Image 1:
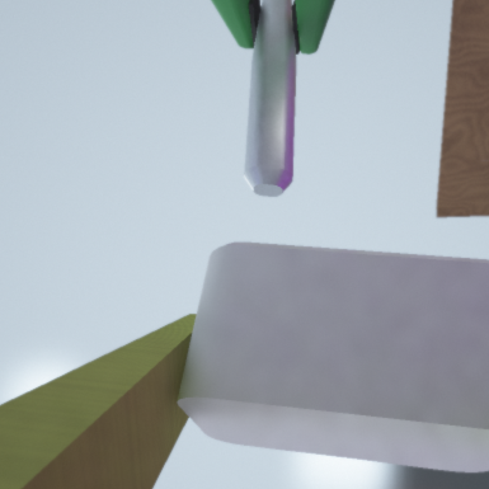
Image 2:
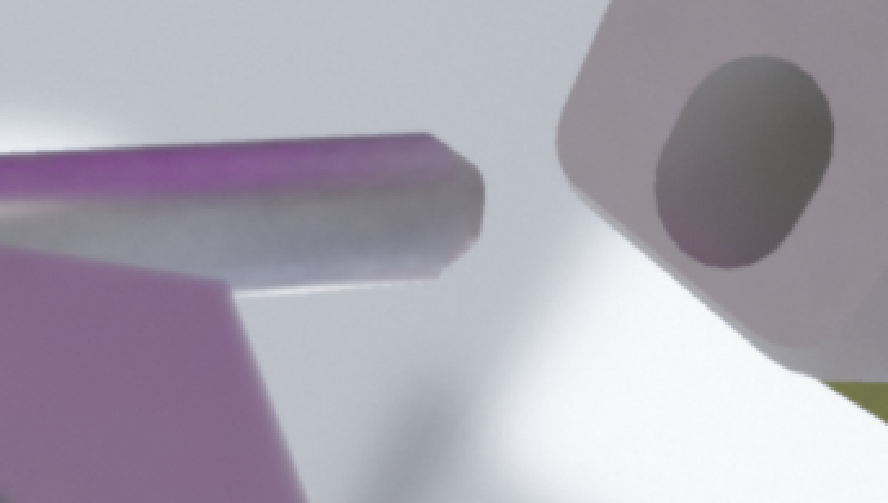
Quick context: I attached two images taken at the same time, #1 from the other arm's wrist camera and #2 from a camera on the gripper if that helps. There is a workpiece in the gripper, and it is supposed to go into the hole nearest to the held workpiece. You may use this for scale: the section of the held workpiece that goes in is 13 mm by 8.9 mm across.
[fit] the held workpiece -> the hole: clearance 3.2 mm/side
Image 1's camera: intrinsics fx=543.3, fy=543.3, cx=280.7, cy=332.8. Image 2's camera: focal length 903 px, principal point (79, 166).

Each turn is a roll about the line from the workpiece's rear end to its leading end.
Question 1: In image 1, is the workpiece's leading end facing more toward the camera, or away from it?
Toward

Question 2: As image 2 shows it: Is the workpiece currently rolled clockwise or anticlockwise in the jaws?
Anticlockwise

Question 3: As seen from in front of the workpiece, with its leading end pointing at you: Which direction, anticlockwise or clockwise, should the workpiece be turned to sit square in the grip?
Anticlockwise
